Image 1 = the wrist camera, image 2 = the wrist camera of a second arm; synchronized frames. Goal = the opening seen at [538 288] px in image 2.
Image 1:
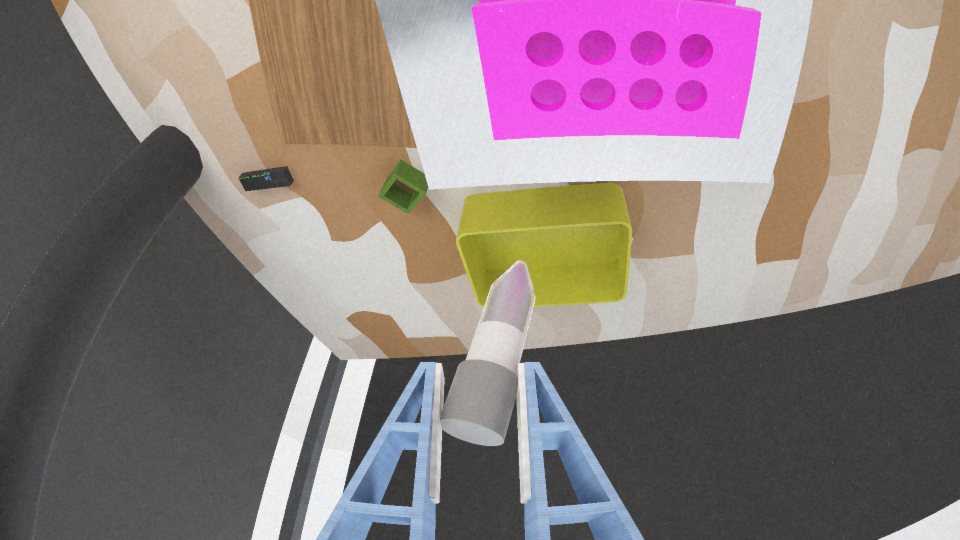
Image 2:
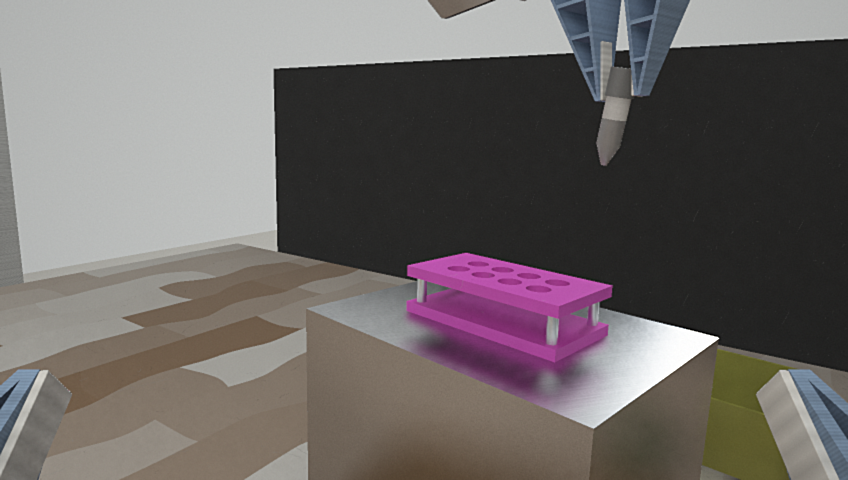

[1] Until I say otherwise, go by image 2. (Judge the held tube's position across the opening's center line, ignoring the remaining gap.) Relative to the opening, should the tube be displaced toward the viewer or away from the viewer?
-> Toward the viewer

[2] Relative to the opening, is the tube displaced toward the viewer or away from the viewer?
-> Away from the viewer

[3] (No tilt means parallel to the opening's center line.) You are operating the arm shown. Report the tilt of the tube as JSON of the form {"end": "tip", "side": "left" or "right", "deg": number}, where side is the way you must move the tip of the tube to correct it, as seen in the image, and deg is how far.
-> {"end": "tip", "side": "right", "deg": 7}

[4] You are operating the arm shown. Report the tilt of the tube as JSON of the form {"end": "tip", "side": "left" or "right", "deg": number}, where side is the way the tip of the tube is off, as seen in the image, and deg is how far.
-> {"end": "tip", "side": "left", "deg": 7}

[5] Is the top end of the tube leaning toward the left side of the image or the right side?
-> Right side

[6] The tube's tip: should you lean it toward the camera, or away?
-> toward

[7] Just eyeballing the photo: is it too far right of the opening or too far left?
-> It's too far right.

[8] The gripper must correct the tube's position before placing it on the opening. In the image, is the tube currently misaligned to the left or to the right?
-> To the right
